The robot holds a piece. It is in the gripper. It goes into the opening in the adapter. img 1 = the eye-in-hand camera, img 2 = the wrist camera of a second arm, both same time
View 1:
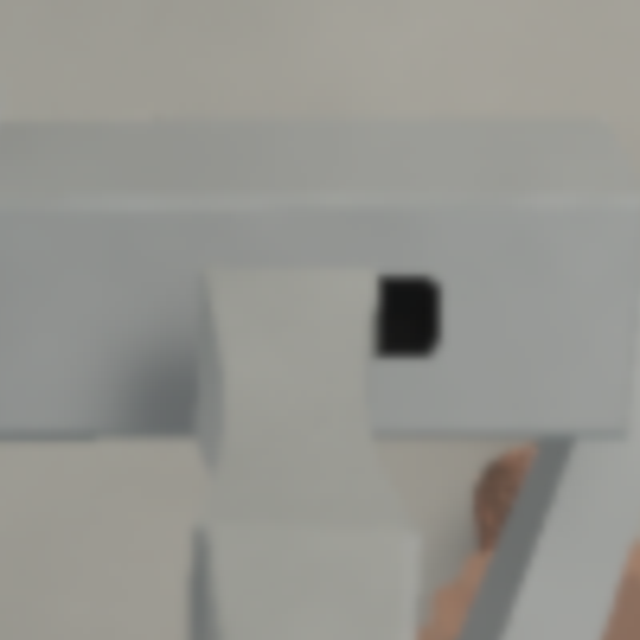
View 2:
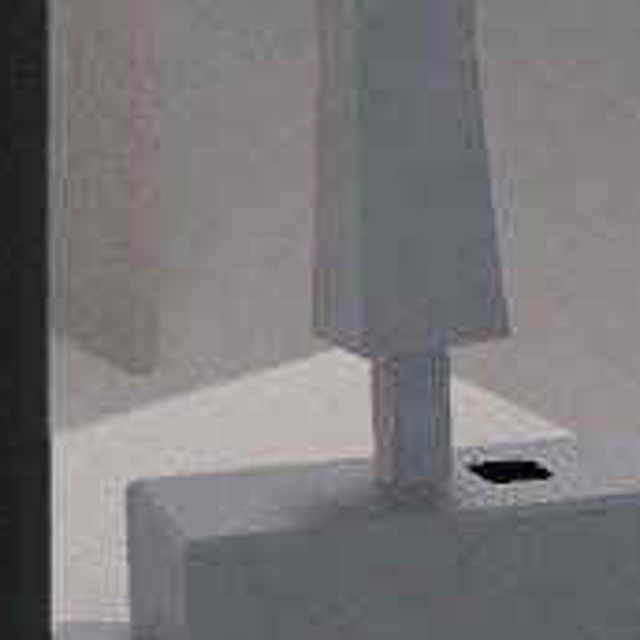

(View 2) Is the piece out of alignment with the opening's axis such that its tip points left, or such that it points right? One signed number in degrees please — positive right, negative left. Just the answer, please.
+4
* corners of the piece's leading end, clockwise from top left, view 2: [371, 472], [433, 463], [457, 477], [394, 487]
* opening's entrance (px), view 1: [399, 318]
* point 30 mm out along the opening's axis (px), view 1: [464, 523]
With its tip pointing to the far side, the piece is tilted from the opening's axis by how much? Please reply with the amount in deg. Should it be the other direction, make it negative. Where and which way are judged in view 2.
-2
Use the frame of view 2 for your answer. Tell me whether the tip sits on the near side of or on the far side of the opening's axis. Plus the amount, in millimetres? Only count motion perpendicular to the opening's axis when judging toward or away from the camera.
near side, 2.2 mm
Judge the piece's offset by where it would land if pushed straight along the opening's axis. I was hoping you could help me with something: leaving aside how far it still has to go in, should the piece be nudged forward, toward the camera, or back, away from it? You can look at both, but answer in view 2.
back
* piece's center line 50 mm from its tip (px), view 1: [300, 635]
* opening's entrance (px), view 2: [510, 471]
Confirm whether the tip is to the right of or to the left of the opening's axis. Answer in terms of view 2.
left
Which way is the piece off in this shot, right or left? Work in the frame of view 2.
It's off to the left.
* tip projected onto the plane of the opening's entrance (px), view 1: [283, 318]
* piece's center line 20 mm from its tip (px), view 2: [397, 87]
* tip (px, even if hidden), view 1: [283, 320]
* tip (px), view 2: [414, 475]
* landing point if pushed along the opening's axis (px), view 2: [414, 480]
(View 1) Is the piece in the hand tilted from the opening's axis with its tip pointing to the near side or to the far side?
far side
